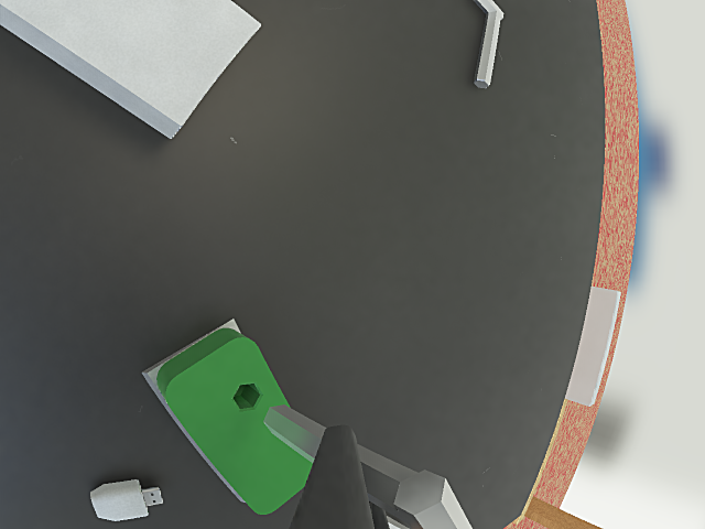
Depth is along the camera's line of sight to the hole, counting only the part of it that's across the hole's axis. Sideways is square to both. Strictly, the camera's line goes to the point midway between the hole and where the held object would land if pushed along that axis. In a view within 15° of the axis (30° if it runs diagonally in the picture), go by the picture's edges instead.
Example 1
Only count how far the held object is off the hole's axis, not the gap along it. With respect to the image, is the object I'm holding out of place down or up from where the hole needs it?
up

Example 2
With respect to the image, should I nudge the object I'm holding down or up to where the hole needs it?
down

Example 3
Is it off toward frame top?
Yes

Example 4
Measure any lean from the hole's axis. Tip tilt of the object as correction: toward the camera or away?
As correction, the tip should be tilted 10° toward the camera.

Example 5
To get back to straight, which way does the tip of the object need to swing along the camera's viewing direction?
Toward the camera

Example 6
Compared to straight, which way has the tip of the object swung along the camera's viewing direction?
Away from the camera

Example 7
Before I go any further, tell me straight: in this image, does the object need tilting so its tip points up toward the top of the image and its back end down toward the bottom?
Yes

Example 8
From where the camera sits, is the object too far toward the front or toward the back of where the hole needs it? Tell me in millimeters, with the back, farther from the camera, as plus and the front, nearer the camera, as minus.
+1.0 mm

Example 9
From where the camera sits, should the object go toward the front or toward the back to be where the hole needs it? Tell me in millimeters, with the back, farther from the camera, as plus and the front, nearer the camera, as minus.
-1.0 mm
